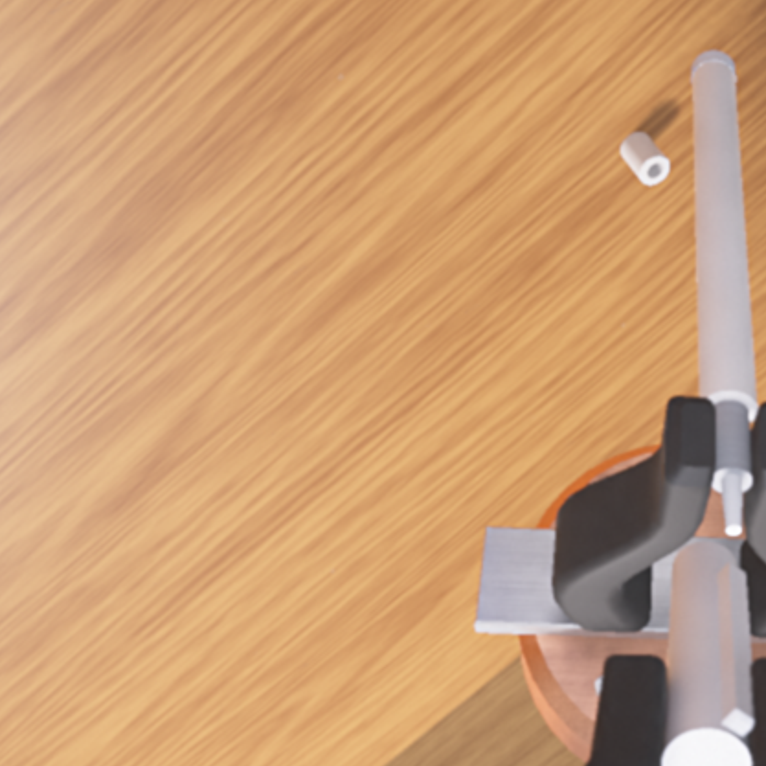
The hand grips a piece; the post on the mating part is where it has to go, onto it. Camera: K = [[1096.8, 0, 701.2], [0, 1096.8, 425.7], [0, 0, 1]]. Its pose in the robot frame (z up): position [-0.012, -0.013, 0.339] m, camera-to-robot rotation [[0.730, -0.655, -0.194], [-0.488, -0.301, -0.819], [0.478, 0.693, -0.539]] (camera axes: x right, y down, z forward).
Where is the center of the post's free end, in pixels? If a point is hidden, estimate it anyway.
(733, 530)
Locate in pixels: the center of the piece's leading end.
(704, 569)
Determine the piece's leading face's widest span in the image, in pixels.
66
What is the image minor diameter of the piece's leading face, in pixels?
57
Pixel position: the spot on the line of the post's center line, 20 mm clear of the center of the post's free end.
(738, 647)
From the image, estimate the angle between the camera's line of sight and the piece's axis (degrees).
30.2
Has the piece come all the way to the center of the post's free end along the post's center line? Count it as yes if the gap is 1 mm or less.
no
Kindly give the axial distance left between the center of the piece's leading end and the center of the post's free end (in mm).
6
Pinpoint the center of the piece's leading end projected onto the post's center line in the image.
(735, 562)
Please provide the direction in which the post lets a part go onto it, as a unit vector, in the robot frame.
[0.34, -0.32, -0.88]
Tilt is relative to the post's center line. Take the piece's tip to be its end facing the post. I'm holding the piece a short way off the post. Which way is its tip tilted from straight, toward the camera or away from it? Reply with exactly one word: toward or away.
away
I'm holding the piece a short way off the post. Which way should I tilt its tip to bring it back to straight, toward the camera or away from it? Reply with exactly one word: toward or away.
toward
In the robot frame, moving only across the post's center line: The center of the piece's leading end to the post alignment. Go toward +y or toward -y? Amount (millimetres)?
1 mm -y
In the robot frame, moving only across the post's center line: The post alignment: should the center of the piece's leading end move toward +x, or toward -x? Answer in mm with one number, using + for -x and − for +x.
-4
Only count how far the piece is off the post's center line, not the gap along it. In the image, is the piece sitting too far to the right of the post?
No
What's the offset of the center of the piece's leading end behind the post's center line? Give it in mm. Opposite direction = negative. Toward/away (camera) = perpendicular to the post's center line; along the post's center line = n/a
1
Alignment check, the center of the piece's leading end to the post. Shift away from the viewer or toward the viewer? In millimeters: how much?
1 mm toward
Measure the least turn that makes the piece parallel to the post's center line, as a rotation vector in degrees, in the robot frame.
[19, -12, 12]
